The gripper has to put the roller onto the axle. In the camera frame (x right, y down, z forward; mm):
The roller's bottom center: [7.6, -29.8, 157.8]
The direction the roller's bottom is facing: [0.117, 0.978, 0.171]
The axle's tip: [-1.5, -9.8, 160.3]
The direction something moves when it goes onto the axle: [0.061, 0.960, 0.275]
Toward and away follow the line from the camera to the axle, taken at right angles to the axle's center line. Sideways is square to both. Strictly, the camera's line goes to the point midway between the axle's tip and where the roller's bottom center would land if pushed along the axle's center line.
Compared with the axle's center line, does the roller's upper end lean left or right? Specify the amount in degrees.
Left, 3 degrees

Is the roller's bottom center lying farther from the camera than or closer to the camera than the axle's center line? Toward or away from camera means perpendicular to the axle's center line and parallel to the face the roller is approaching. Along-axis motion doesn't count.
Farther

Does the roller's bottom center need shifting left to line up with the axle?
Yes

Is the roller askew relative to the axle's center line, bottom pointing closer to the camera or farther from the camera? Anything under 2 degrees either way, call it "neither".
Closer
